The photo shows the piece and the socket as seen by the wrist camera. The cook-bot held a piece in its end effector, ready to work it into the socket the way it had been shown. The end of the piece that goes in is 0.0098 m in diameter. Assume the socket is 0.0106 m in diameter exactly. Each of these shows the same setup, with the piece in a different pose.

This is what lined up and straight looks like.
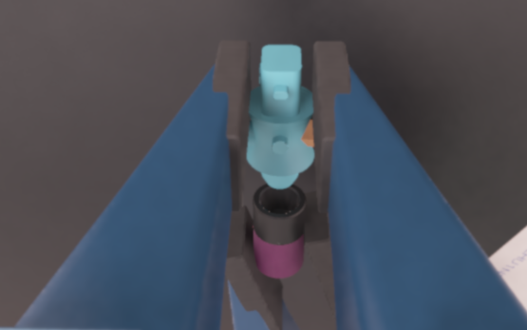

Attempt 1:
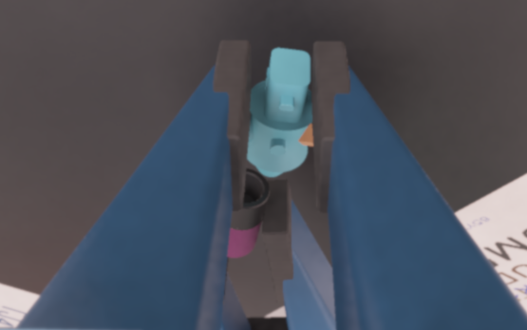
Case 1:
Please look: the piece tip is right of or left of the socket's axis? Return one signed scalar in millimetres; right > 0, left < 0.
5.5
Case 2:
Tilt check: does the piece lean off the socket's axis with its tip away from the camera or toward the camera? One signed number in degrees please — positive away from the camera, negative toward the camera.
5
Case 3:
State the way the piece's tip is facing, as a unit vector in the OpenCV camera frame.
[-0.11, 0.72, 0.68]

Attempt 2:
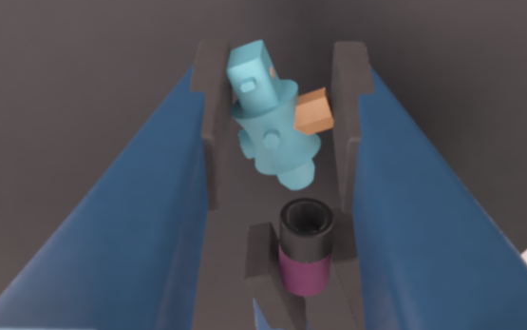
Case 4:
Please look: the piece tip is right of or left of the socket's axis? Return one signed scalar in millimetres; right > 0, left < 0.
-2.2
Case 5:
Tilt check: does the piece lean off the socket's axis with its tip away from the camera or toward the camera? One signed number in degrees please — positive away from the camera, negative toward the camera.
-7
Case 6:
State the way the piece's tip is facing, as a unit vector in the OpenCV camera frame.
[0.38, 0.85, 0.36]

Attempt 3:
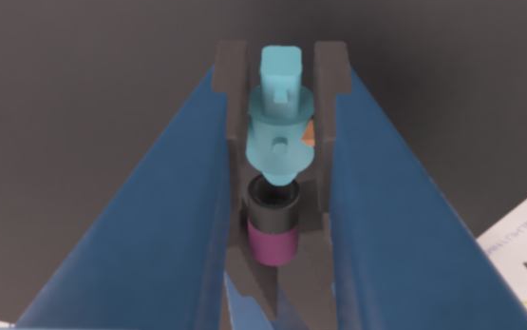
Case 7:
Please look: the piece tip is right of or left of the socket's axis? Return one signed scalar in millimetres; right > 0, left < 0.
1.6
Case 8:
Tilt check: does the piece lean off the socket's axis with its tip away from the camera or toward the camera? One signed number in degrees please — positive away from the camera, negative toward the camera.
0
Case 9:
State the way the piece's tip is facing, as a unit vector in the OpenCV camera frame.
[0.01, 0.81, 0.58]

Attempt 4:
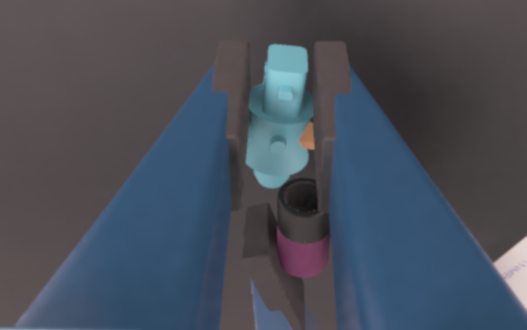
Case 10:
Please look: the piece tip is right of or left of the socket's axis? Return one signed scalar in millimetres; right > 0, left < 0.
-9.4
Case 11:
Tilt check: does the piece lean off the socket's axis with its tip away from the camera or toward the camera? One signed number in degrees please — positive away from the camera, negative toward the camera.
-1
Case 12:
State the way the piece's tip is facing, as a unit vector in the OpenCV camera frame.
[-0.09, 0.84, 0.54]

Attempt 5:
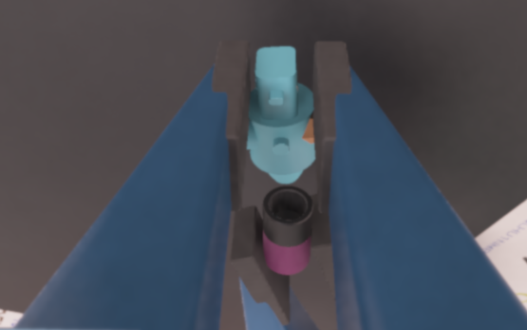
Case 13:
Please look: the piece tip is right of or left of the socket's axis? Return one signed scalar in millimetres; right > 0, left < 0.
-0.8
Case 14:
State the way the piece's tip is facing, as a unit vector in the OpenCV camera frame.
[0.09, 0.79, 0.60]
